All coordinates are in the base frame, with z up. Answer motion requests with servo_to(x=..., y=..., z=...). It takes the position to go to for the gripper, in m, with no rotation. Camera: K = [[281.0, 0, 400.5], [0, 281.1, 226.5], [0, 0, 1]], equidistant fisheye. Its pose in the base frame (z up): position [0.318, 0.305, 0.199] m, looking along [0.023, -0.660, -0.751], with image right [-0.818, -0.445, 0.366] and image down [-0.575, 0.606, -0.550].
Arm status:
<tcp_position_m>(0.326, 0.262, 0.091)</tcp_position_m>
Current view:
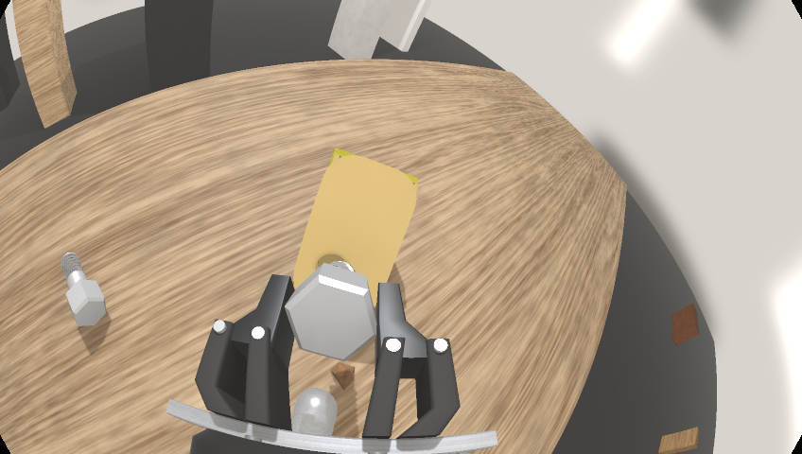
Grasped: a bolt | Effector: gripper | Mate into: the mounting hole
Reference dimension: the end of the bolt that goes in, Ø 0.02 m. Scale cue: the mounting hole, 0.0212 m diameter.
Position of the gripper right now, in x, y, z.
(0.326, 0.262, 0.091)
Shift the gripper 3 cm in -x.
servo_to(x=0.296, y=0.262, z=0.091)
